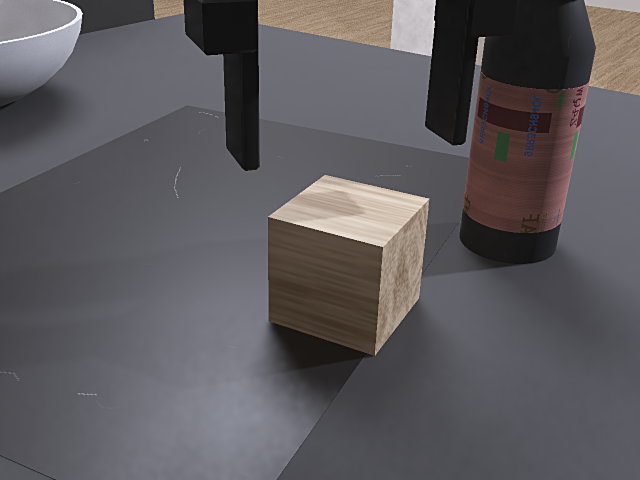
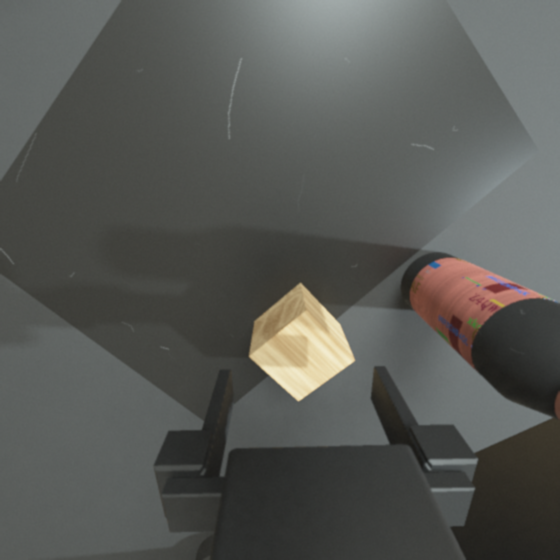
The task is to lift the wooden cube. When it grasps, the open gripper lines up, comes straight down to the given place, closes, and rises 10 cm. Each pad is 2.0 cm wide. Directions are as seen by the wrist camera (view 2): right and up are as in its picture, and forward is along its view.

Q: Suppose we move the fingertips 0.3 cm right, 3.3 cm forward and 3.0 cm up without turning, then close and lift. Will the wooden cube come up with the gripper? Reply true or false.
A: false

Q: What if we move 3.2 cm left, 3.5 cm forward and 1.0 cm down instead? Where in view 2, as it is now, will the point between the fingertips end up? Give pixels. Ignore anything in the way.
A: [245, 378]

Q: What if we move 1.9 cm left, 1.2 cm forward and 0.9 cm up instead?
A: [266, 359]
